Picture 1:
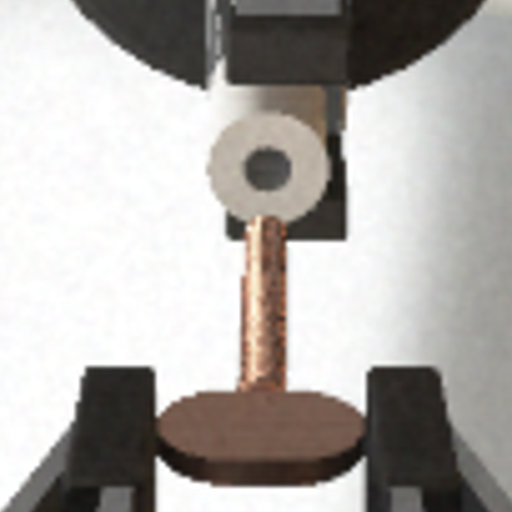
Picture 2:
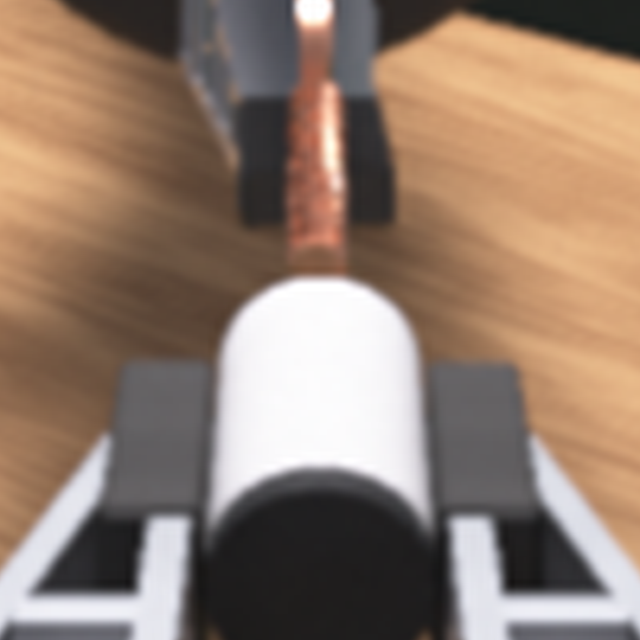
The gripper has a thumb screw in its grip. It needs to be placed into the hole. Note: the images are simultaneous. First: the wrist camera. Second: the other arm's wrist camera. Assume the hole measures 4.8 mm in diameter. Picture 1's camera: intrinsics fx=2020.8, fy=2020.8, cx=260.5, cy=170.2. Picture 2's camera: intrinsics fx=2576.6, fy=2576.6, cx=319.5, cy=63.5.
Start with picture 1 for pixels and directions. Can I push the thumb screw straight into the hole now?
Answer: Yes. It's lined up and straight, so slide it straight in.
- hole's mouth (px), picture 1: [267, 169]
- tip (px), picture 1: [266, 233]
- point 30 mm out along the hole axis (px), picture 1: [268, 305]
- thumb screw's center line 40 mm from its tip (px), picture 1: [260, 457]
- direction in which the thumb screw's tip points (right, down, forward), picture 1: [0.01, -0.38, 0.93]
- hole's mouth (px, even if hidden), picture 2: [320, 371]
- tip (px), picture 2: [317, 267]
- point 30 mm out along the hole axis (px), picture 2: [320, 190]
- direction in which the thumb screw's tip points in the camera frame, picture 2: [0.00, 0.33, -0.94]
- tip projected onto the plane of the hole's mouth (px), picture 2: [317, 369]
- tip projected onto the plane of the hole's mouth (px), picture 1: [265, 167]
